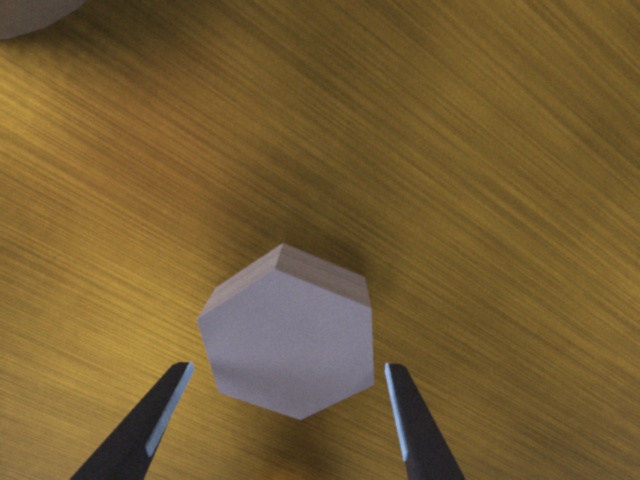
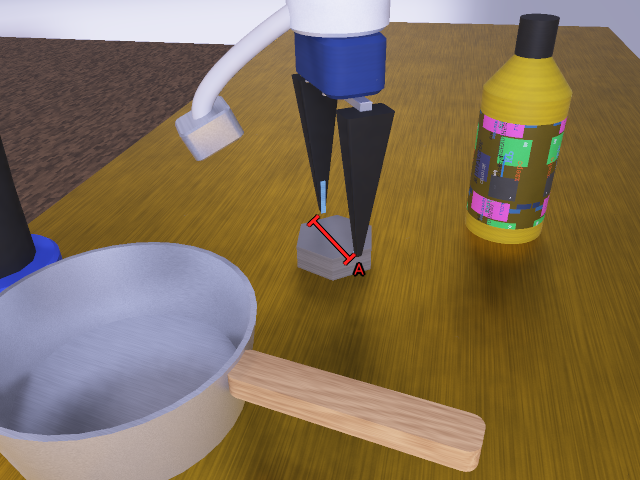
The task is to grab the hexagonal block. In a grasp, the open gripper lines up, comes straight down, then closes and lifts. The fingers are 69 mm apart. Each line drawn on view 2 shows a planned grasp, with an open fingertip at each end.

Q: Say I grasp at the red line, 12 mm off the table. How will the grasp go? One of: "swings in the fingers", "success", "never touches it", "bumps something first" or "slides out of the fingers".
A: bumps something first
